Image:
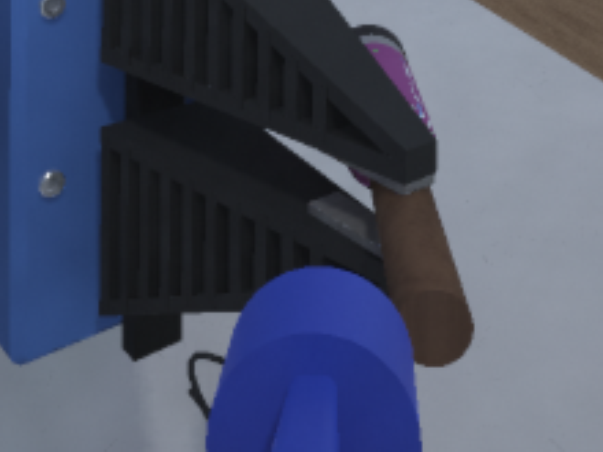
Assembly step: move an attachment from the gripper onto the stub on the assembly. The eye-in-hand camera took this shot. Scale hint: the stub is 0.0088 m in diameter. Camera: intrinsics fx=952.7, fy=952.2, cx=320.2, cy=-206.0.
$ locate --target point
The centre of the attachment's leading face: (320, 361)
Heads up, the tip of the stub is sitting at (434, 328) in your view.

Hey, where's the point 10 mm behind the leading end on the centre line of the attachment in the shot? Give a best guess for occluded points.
(316, 414)
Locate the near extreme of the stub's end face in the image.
(429, 290)
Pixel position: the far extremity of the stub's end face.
(440, 367)
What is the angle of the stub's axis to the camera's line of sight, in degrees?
31
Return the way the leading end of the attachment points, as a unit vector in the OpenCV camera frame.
[0.05, 0.08, 1.00]
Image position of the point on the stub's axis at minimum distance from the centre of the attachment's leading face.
(441, 356)
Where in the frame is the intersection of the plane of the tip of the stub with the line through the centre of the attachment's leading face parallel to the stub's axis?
(319, 332)
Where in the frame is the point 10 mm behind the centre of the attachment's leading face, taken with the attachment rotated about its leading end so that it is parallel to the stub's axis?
(323, 424)
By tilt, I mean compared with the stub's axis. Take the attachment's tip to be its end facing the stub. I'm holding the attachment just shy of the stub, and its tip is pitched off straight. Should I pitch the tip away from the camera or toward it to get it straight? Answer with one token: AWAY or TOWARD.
TOWARD
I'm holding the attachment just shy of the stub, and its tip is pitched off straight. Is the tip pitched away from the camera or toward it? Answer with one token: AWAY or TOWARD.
AWAY
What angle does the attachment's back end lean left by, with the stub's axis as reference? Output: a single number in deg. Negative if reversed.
3
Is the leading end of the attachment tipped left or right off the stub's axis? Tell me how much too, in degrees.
3 degrees right
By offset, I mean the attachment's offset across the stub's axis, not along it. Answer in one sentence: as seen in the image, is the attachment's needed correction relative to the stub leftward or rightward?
Its needed correction is rightward.
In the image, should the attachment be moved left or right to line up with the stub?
Right
